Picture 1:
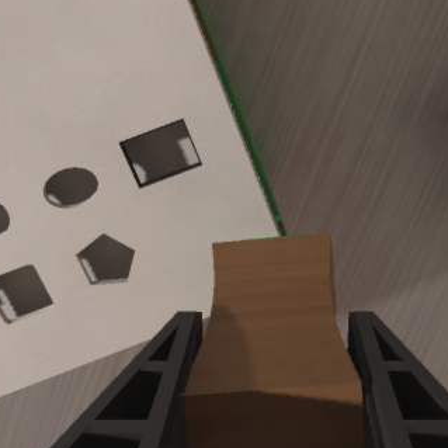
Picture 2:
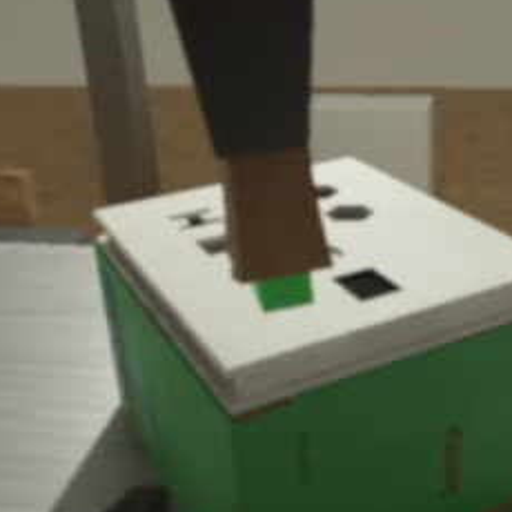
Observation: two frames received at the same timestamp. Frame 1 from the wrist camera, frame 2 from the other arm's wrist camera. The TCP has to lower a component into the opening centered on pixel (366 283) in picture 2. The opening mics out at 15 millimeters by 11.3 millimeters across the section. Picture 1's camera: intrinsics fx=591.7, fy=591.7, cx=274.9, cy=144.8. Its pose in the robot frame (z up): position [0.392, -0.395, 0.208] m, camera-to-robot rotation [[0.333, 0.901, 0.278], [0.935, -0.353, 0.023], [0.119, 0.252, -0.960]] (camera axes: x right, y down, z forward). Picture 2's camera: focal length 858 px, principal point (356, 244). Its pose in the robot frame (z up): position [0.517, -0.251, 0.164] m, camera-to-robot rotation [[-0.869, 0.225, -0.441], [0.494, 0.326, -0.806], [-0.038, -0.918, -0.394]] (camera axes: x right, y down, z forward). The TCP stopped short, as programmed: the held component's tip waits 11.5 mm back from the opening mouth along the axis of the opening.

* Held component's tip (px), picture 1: (275, 257)
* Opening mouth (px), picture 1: (161, 154)
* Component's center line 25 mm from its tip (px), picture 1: (275, 320)
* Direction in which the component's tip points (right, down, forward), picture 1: [0.00, -0.30, 0.95]
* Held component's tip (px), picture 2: (282, 298)
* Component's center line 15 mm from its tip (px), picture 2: (272, 230)
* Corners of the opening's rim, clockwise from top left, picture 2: (332, 278), (370, 267), (401, 289), (362, 301)
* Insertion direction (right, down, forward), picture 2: [0.04, 0.92, 0.39]
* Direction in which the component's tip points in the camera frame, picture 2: [0.11, 0.95, 0.29]
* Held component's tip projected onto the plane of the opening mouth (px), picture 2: (286, 345)
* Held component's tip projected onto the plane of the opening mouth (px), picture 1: (269, 237)
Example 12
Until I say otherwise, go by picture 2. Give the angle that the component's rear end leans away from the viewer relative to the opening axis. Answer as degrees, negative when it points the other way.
+6.4
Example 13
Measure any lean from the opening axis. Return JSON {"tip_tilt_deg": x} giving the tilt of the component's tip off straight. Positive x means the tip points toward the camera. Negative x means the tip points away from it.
{"tip_tilt_deg": 6.4}
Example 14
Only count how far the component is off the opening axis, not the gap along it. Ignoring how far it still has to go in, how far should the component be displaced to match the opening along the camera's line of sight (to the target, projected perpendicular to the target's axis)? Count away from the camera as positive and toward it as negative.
+28 mm
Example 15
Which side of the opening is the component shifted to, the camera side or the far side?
The camera side, 28 mm.
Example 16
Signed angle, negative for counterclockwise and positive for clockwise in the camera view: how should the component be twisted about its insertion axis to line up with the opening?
-14.3°
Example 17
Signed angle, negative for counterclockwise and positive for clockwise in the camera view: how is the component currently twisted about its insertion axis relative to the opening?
14.3°
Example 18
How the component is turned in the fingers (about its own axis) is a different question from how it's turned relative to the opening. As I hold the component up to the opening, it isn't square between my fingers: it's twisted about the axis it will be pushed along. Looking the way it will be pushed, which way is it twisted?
Counterclockwise
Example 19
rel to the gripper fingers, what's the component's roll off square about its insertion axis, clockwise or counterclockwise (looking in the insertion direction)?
counterclockwise
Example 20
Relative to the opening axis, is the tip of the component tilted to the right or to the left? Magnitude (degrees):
3.7 deg right
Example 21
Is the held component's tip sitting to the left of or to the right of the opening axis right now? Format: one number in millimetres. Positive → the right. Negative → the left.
-19
